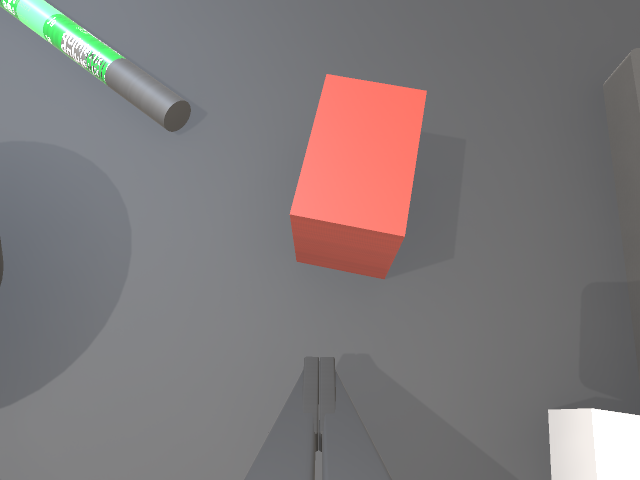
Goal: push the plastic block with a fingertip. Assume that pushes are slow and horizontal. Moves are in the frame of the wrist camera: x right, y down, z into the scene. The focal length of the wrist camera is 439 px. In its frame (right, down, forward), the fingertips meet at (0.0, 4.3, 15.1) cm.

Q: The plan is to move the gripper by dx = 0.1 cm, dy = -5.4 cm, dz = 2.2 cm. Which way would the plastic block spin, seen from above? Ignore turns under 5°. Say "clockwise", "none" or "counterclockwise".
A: clockwise
